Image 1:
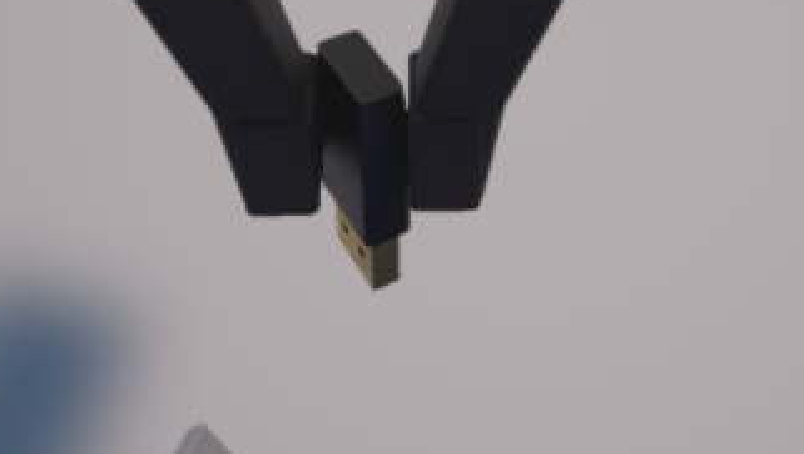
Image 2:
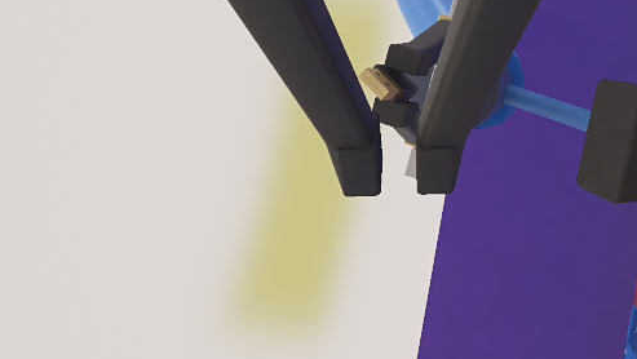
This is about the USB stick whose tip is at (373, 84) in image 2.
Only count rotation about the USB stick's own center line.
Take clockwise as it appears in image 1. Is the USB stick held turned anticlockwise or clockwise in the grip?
Anticlockwise
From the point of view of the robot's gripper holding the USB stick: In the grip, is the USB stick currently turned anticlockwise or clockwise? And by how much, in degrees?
Anticlockwise, 28°
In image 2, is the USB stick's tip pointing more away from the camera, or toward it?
Toward
